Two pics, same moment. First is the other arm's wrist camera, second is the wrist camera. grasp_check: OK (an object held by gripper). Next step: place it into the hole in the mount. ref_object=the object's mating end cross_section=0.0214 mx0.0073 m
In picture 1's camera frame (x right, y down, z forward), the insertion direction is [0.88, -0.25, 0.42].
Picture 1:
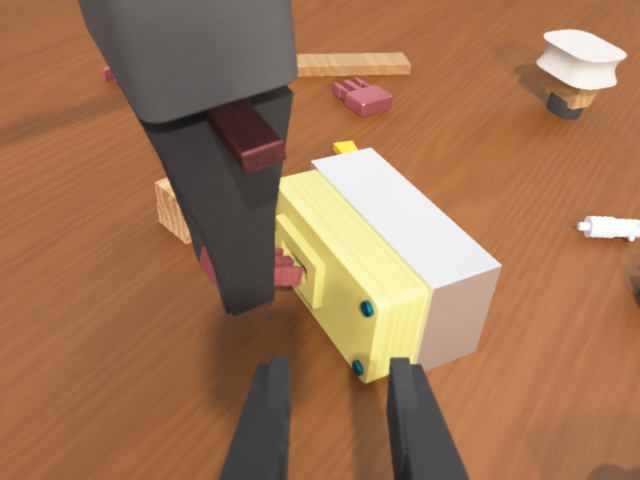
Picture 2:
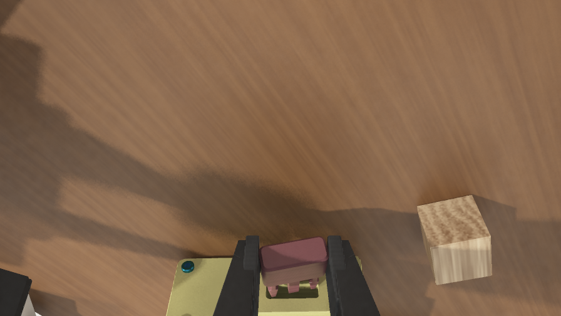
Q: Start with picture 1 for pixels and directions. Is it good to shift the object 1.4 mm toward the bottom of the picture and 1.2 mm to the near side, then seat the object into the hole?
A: No. That move goes the wrong way. Swing the object's back end 13 degrees toward the bottom of the picture and 9 degrees to the far side, pivoting on its tip. Roll it 11 degrees clockwise, as seen from its back end. Shift the object 1.4 mm toward the top of the picture and 1.2 mm to the near side. Then push it straight in.
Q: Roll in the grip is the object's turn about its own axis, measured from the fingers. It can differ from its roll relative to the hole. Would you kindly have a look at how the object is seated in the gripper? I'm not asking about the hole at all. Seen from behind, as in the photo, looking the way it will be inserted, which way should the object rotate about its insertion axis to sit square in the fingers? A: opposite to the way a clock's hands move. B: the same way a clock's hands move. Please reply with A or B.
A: B
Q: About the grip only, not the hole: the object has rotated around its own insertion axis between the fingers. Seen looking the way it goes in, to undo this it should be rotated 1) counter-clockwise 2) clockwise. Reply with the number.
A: 2
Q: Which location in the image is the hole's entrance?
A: (293, 261)
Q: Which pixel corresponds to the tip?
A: (290, 266)
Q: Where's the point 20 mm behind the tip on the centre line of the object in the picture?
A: (245, 267)
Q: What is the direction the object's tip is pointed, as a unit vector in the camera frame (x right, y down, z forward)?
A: [0.84, -0.01, 0.54]
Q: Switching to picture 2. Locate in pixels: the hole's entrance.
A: (292, 289)
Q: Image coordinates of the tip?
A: (291, 284)
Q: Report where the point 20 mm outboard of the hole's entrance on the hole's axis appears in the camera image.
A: (291, 260)
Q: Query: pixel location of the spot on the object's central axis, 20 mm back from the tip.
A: (293, 266)
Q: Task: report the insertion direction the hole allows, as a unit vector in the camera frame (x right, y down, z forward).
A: [0.04, 0.77, 0.64]
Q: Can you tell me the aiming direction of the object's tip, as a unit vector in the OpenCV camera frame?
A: [0.00, 0.57, 0.82]
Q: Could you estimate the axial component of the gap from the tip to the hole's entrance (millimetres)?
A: 1.2
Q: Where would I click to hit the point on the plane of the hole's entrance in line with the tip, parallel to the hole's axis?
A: (292, 286)
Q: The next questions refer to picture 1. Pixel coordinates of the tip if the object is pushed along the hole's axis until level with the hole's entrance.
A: (293, 265)
